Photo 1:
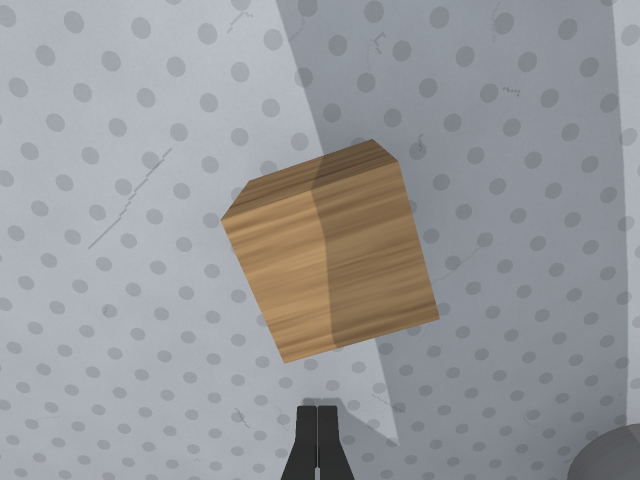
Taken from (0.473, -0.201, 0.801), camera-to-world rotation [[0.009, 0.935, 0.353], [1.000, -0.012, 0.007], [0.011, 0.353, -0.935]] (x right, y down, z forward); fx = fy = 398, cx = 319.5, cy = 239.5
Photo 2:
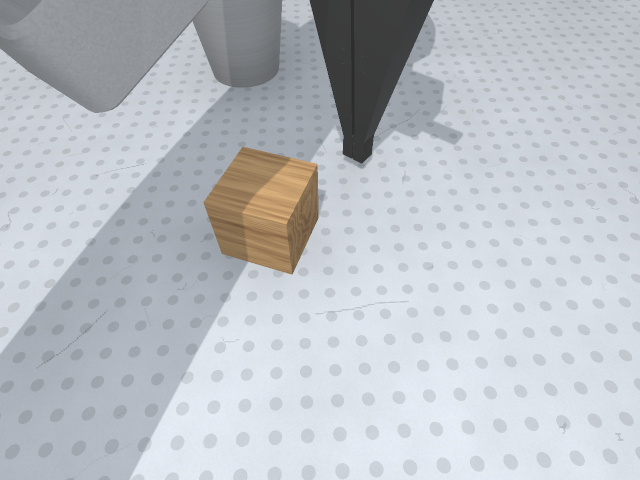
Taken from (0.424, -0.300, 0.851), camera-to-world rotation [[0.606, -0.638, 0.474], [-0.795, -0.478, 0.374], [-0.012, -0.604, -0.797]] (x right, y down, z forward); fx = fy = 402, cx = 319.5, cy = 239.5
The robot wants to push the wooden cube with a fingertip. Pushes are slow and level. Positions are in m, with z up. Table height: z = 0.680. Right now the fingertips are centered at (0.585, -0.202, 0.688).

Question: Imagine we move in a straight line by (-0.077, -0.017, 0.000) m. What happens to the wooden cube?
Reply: It slides, and turns clockwise by about 55° (seen from above).
